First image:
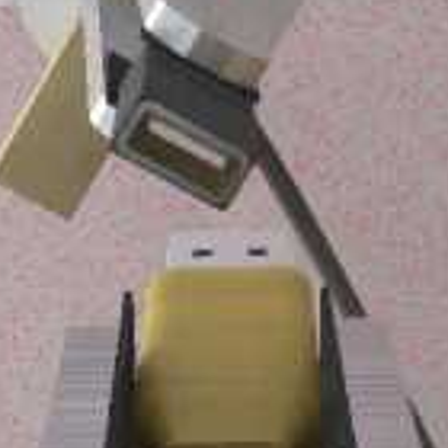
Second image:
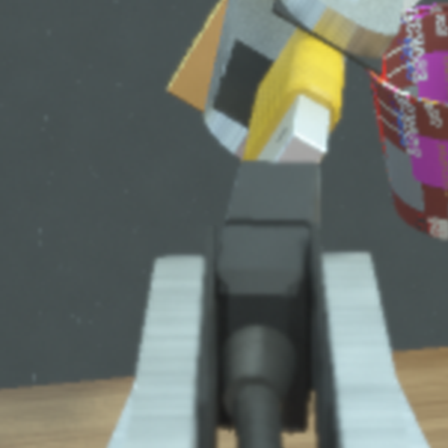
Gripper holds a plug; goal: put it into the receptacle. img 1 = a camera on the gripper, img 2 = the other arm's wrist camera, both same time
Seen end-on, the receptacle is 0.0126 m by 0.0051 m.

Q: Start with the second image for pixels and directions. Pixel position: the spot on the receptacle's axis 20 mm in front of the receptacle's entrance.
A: (293, 153)
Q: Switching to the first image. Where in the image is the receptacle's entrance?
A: (183, 153)
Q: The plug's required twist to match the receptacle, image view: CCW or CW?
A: CW
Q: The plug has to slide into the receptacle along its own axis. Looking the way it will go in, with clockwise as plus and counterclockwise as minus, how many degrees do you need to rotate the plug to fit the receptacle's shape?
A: +31.4°
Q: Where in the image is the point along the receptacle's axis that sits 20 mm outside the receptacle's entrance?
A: (178, 222)
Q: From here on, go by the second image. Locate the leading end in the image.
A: (284, 181)
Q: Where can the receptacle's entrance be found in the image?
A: (280, 233)
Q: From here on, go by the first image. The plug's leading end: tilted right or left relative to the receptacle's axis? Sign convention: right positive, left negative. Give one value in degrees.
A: 0.6
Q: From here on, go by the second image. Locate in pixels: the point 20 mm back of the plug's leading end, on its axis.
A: (294, 114)
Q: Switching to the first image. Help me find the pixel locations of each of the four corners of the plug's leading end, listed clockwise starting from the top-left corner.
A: (170, 230), (290, 228), (291, 270), (171, 272)
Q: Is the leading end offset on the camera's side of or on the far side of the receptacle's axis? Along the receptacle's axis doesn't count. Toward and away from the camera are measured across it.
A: far side
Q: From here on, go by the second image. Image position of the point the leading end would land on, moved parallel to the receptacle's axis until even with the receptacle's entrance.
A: (266, 280)
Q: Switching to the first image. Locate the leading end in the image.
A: (231, 250)
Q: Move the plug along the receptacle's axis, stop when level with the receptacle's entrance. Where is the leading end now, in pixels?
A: (229, 164)
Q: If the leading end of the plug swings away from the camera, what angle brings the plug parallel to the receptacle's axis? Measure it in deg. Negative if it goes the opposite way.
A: -0.8
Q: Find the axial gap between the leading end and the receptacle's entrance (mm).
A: 23.9
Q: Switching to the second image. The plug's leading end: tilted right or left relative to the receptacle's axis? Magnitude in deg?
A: 0.5° right
